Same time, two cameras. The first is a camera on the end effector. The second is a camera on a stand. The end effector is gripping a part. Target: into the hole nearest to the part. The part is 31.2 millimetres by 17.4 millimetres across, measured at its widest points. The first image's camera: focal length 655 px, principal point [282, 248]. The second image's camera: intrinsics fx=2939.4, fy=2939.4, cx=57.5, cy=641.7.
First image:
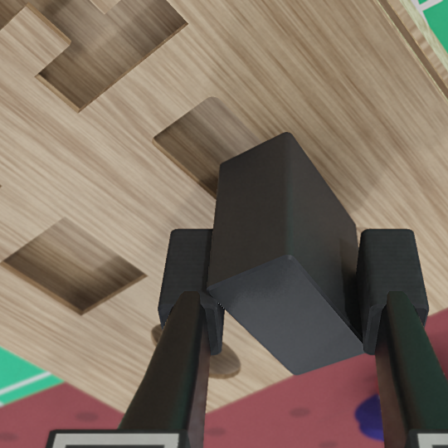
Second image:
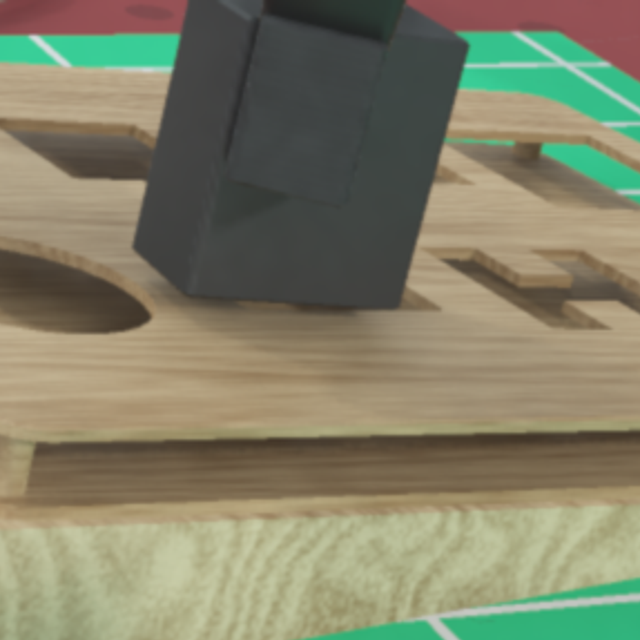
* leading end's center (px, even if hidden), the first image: [290, 196]
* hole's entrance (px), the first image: [232, 167]
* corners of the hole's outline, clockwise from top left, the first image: [148, 140], [213, 93], [311, 191], [248, 228]
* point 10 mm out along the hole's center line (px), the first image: [230, 197]
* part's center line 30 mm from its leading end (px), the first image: [292, 301]
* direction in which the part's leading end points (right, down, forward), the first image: [0.00, -0.71, 0.70]
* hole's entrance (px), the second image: [310, 284]
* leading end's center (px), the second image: [264, 280]
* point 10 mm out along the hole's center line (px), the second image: [328, 212]
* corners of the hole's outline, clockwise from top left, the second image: [171, 257], [367, 261], [447, 311], [247, 310]
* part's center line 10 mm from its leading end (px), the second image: [283, 205]
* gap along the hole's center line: 3 mm
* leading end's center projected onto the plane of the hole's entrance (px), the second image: [259, 301]
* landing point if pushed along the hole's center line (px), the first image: [290, 187]
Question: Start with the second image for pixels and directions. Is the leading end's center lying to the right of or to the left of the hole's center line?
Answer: left
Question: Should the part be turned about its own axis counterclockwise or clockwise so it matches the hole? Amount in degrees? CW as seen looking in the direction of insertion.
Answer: counterclockwise, 7°
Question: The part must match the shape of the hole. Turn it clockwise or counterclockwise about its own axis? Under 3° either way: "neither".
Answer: counterclockwise
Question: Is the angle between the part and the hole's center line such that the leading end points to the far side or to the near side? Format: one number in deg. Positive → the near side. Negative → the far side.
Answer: 0
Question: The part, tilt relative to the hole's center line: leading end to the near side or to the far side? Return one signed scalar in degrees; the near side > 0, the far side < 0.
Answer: 0
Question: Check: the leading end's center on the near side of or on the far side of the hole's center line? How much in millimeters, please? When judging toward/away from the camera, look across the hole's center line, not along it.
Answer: near side, 13 mm
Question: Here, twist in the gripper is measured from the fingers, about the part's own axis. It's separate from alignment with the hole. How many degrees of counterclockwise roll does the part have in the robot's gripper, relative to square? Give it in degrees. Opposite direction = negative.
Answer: 31
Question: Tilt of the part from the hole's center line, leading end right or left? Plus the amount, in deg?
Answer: 0°
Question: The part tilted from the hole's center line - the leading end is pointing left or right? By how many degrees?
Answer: 0°
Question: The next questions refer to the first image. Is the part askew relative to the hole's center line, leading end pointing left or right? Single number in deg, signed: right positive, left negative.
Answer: 0
